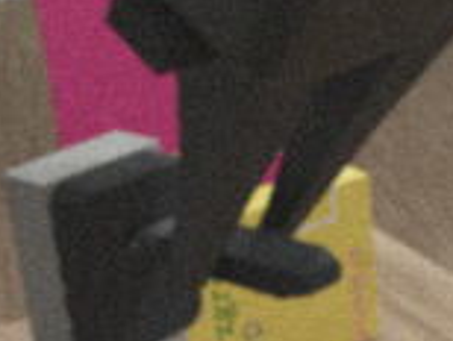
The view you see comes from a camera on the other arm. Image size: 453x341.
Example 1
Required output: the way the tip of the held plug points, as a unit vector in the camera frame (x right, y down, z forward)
[-0.72, -0.24, 0.65]

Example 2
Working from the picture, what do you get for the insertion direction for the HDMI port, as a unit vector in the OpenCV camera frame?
[-0.72, -0.24, 0.65]

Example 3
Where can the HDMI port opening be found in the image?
(154, 230)

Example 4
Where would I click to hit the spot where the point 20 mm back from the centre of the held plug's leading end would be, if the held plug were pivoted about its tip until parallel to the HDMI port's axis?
(221, 249)

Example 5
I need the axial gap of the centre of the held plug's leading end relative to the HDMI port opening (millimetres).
1

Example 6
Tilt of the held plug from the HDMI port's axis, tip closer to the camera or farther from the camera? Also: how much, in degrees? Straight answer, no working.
0°

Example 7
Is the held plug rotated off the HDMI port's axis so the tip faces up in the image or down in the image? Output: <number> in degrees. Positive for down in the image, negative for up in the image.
0

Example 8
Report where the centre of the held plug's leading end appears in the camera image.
(159, 231)

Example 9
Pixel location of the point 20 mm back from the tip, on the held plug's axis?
(221, 249)

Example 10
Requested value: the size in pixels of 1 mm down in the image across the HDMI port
4.5

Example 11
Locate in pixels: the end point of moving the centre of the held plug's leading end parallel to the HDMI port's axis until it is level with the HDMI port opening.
(154, 230)

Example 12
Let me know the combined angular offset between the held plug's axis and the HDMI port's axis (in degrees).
0
